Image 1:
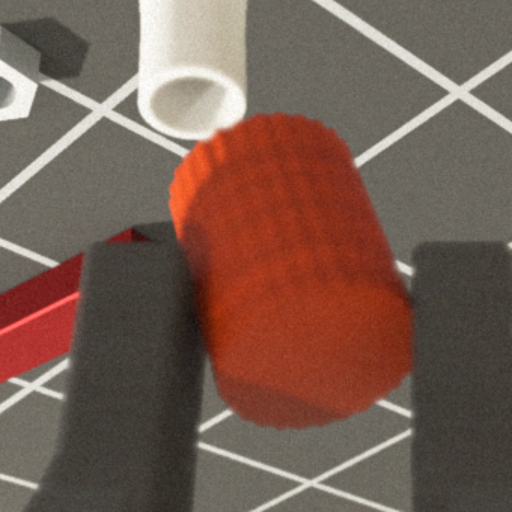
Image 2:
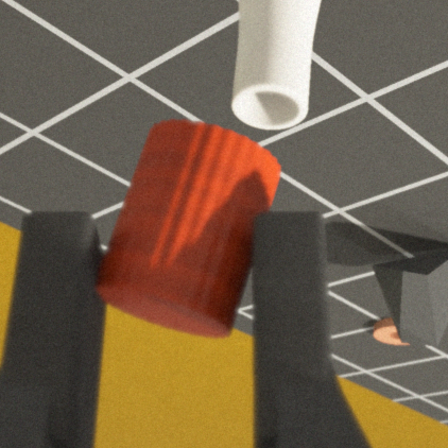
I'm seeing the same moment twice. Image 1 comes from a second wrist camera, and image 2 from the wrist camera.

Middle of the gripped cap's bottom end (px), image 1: [263, 186]
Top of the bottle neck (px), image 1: [192, 105]
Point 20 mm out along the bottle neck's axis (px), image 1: [191, 272]
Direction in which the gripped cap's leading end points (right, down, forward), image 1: [-0.29, -0.68, 0.67]
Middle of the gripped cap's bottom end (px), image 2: [215, 153]
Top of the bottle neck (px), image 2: [269, 108]
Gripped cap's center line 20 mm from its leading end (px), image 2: [167, 294]
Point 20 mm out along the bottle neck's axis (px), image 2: [257, 237]
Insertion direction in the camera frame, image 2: [0.09, -0.88, 0.47]
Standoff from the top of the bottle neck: 9.2 mm
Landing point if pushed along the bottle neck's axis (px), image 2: [221, 96]
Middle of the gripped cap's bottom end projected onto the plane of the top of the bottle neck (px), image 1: [261, 115]
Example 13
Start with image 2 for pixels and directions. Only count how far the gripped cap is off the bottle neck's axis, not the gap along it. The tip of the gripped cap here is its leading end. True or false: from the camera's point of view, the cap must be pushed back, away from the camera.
True
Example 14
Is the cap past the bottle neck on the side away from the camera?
No
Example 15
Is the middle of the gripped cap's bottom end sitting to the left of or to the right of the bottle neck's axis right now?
Left
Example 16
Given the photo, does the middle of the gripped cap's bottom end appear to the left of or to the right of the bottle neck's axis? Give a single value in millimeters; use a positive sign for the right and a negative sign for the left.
-6.7
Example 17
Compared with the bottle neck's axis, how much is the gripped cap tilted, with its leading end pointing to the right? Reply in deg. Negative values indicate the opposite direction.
11
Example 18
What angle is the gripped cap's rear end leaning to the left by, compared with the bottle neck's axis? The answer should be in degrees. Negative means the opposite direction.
11
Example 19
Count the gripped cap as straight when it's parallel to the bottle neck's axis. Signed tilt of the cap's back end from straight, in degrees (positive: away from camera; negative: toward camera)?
+9°
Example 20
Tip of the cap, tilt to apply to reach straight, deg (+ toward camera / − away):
-9°
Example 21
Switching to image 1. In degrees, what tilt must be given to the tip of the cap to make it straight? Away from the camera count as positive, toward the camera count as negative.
-10°
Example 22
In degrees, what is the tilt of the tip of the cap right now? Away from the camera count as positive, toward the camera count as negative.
+10°
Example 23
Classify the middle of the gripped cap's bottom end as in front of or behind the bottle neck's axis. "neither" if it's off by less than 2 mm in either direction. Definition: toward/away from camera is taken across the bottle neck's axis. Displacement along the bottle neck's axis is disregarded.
neither
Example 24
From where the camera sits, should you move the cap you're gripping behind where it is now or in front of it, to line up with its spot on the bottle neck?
In front
